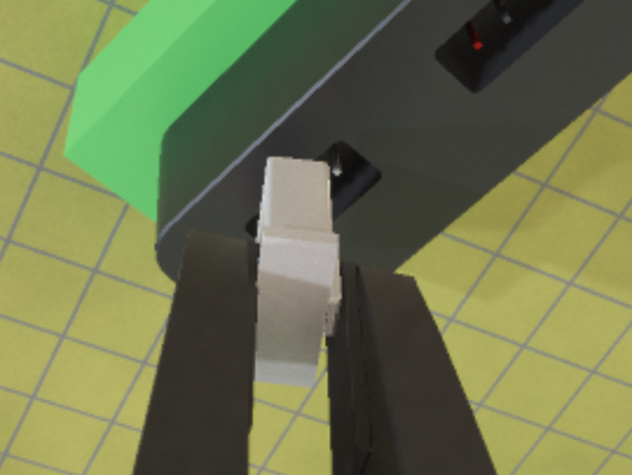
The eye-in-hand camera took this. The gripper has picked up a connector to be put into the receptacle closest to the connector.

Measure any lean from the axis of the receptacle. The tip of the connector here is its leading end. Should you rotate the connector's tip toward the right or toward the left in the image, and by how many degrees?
Toward the left, 3°

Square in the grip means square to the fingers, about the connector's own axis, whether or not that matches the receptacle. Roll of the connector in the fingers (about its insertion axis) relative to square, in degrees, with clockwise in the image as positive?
-7°

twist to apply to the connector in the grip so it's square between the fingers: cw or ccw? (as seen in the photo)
cw

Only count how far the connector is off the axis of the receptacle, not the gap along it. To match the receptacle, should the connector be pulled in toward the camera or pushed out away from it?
Pushed out

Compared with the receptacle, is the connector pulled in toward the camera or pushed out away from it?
Pulled in

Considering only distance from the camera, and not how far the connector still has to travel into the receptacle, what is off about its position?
It is too close to the camera

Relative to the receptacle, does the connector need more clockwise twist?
Yes.

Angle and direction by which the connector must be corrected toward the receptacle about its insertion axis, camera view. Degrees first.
37° clockwise

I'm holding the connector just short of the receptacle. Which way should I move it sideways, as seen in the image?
Right.

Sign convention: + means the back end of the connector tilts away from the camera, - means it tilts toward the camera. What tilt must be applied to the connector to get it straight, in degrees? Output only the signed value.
+4
